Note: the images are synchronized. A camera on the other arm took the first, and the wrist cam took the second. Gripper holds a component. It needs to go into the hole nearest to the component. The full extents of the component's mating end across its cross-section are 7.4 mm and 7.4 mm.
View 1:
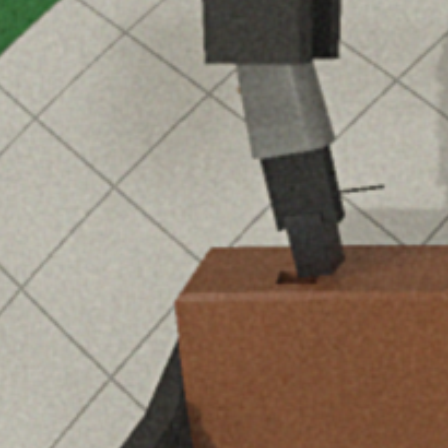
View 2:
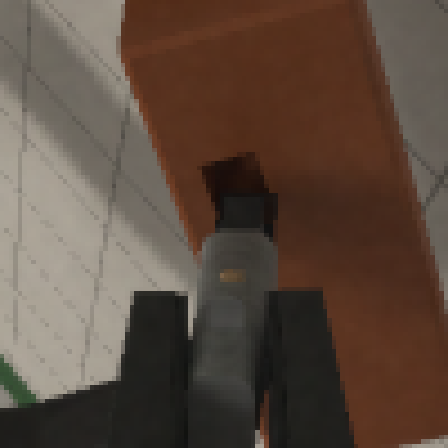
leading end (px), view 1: [322, 269]
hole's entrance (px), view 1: [297, 277]
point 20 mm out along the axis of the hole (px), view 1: [293, 175]
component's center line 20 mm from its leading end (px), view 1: [298, 169]
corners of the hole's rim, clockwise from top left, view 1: [280, 270], [319, 270], [316, 284], [275, 284]
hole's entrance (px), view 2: [235, 182]
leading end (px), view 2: [249, 216]
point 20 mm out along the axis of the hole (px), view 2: [236, 265]
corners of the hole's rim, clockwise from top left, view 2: [198, 165], [255, 151], [271, 199], [215, 213]
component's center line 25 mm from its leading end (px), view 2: [238, 292]
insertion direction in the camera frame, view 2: [0.00, -0.63, 0.78]
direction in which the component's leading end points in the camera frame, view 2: [0.06, -0.48, 0.88]
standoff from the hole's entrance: 1.4 mm
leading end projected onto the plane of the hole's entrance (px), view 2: [248, 210]
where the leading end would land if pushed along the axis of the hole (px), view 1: [322, 276]
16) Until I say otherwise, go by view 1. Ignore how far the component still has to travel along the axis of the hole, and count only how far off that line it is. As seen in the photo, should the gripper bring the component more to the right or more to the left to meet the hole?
It should bring it more to the left.
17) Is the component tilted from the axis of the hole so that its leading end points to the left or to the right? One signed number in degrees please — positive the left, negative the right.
-11.0
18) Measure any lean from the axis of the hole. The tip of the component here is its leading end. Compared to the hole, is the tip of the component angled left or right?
Right.
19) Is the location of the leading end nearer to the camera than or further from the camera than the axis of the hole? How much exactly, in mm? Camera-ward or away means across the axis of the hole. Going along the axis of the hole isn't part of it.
further, 0.1 mm
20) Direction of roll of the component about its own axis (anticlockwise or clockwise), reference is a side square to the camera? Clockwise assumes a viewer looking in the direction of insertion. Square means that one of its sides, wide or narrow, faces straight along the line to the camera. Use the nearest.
clockwise
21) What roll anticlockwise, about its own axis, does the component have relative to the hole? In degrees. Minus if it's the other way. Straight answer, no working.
-15.8
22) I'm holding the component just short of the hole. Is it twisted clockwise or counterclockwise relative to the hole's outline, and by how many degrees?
Clockwise, 15.8 degrees.
